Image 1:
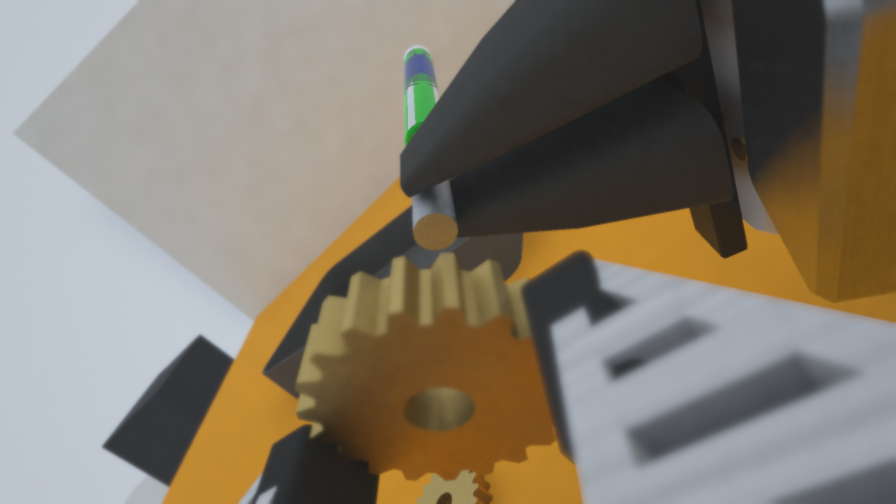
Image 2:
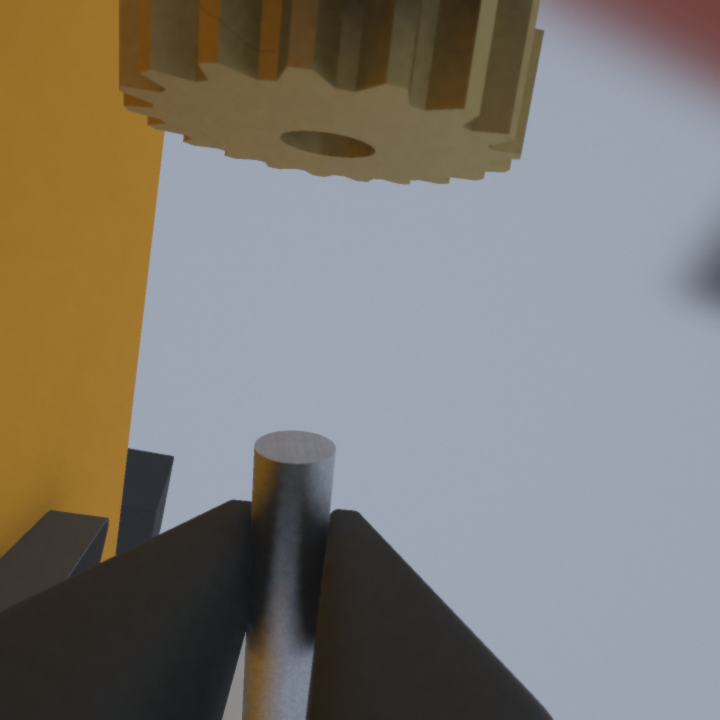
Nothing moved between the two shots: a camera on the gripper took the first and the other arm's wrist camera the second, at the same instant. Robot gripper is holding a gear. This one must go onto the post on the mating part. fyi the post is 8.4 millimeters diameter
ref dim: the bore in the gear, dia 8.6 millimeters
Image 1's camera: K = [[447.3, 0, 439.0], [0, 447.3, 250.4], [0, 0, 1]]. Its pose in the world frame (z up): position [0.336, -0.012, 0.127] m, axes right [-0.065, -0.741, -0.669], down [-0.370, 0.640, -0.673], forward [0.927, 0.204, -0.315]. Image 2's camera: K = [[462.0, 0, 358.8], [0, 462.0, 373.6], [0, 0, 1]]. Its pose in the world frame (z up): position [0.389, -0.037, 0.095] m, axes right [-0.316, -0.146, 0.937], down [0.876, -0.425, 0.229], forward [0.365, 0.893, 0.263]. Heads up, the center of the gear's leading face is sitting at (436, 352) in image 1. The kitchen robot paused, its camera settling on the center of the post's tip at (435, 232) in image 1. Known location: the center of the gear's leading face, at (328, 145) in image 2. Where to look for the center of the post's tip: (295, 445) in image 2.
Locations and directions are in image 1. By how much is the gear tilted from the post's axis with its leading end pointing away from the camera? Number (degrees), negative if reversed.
1
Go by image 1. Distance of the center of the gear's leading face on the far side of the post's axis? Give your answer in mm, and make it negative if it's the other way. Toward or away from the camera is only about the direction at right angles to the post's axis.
-0.3
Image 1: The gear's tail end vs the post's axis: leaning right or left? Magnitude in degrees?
Left, 2°
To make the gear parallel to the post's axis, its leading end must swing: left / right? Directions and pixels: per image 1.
Left
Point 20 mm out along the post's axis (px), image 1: (443, 307)
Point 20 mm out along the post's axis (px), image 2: (309, 245)
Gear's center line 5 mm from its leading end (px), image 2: (334, 83)
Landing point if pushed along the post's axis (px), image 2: (305, 442)
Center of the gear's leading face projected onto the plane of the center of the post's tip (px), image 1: (427, 231)
